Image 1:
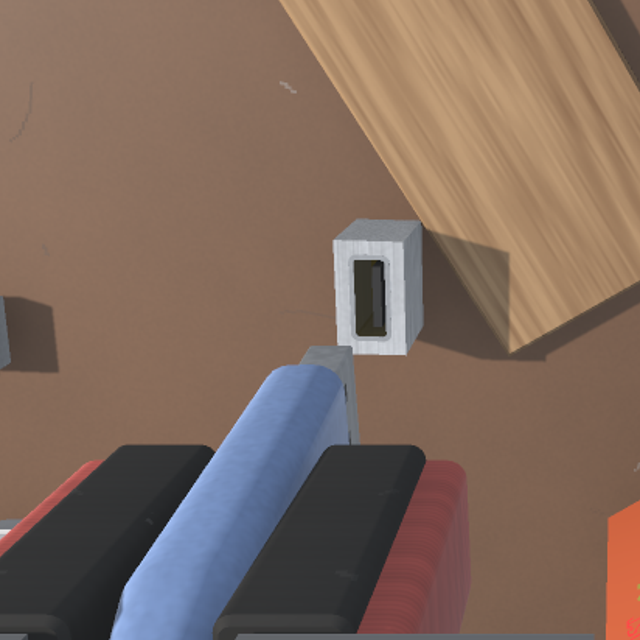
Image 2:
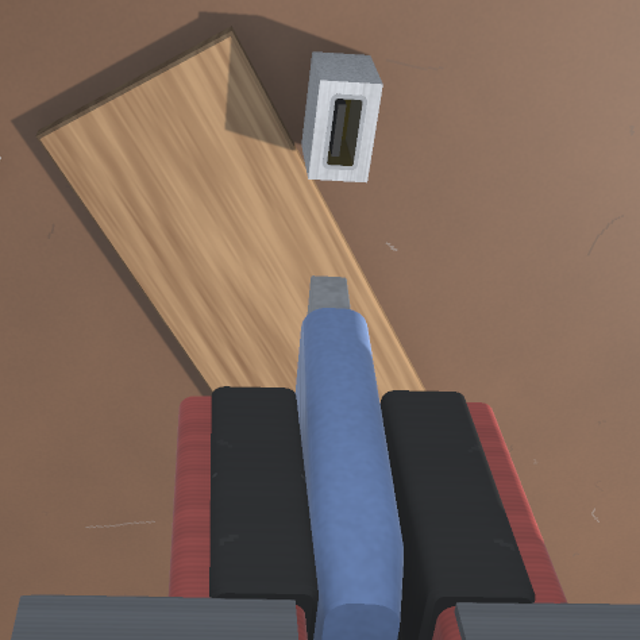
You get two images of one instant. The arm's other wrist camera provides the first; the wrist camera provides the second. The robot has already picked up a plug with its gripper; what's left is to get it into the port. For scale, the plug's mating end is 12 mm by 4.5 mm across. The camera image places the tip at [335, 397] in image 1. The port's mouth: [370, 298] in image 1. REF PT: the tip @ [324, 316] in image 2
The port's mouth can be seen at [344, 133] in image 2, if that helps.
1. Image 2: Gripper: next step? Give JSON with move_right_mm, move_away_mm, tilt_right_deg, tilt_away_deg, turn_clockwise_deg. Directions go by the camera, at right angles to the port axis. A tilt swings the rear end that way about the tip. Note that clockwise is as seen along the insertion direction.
{"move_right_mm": 9.0, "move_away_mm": -1.5, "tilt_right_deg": 2, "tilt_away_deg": 3, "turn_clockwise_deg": 2}
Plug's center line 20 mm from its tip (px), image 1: [291, 485]
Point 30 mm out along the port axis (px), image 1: [318, 363]
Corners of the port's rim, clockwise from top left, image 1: [353, 259], [384, 260], [386, 336], [356, 335]
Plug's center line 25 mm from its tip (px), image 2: [335, 438]
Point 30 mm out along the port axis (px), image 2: [367, 210]
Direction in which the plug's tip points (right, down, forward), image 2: [0.04, -0.51, 0.86]
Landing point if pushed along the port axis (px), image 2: [296, 153]
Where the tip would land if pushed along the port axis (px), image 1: [421, 272]

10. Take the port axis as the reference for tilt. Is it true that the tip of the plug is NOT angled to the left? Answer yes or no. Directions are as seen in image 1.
no
